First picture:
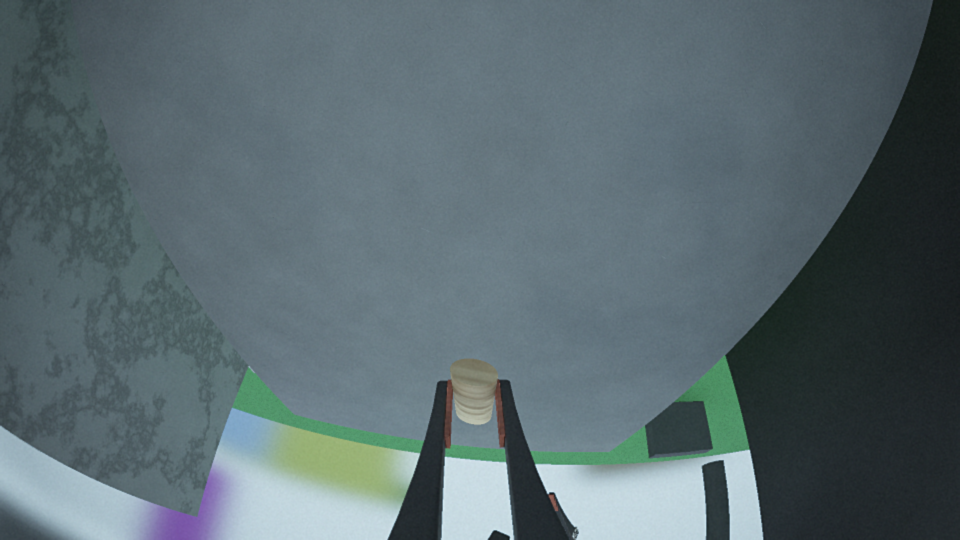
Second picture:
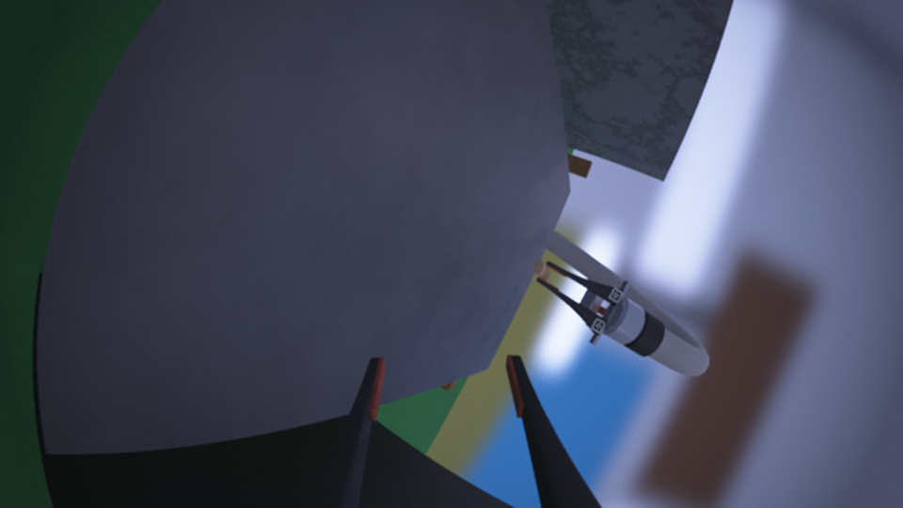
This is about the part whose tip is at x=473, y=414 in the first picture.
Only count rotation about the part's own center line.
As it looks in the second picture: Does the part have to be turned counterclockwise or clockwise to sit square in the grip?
clockwise
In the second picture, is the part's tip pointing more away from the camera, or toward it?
toward
